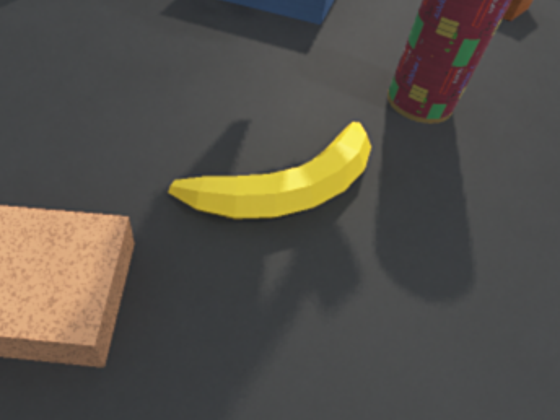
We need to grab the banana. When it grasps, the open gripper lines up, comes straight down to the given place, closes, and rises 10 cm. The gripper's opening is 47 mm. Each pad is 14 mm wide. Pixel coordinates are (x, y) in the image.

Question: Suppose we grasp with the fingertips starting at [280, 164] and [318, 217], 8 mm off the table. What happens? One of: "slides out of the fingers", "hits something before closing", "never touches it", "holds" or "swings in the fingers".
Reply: holds
